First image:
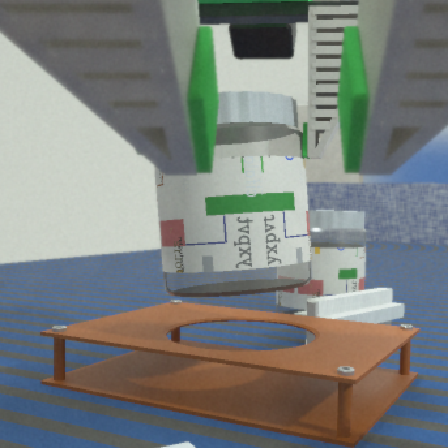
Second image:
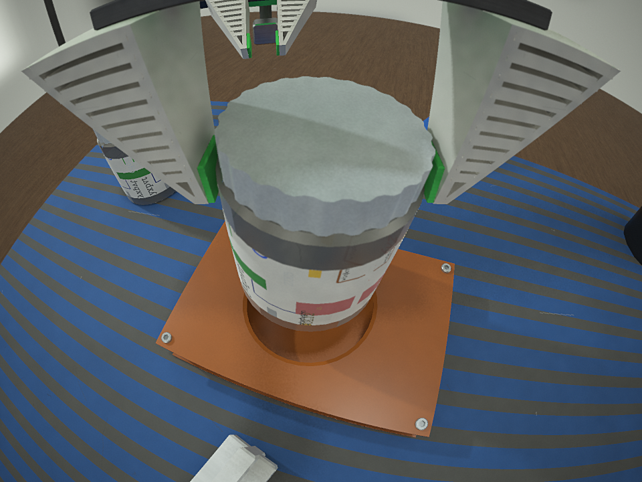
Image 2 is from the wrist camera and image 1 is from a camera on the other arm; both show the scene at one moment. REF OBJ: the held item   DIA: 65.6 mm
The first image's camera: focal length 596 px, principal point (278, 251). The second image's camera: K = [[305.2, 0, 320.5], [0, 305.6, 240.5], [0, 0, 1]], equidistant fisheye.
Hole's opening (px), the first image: (241, 331)
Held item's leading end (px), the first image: (239, 287)
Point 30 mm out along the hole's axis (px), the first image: (242, 267)
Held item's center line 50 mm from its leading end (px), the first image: (231, 174)
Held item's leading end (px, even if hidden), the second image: (308, 267)
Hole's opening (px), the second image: (309, 299)
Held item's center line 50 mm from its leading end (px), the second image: (318, 193)
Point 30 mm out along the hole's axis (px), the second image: (307, 270)
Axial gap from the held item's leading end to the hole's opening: 21.6 mm
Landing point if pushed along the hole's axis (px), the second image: (309, 288)
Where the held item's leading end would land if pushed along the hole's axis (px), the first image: (238, 335)
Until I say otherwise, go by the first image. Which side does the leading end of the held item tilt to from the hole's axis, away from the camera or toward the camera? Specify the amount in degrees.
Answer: Toward, 2°
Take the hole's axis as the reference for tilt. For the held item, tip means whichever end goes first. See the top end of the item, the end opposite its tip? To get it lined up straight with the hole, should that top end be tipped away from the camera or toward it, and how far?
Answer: Toward the camera, 2 degrees.
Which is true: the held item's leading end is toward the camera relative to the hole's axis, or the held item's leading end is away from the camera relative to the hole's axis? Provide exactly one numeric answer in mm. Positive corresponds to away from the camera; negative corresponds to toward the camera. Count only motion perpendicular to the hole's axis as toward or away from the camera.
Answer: -6.7
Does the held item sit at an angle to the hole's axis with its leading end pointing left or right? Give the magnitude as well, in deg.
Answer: Right, 5°
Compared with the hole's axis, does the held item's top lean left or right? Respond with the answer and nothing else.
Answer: Left
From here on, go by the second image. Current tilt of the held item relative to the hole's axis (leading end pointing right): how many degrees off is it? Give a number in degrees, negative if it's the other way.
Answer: -6
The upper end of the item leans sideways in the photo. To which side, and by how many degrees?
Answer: Right, 6°
